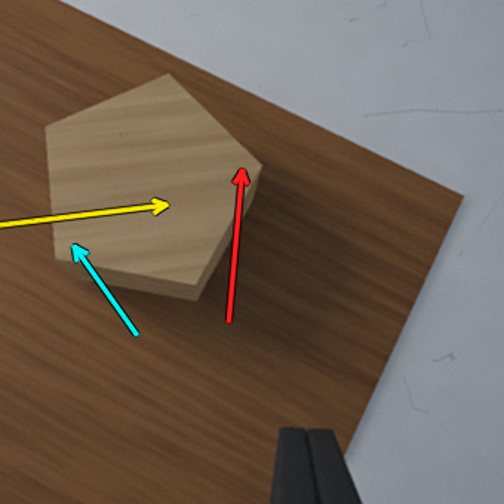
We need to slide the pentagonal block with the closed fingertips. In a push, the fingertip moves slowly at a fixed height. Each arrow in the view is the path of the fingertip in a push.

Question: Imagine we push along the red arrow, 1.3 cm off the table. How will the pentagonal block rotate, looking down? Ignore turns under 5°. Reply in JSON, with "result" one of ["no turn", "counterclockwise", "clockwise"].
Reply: {"result": "counterclockwise"}
